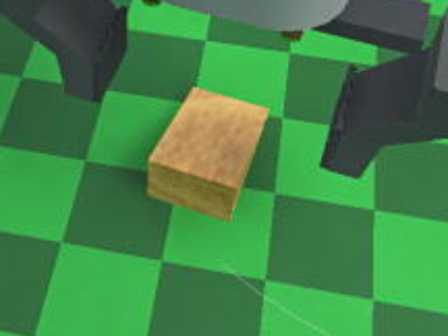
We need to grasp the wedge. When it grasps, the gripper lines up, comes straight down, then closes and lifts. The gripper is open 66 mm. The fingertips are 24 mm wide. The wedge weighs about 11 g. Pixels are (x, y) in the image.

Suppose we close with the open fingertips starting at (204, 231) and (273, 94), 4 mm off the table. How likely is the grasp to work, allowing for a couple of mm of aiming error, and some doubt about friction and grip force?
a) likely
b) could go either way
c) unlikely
b
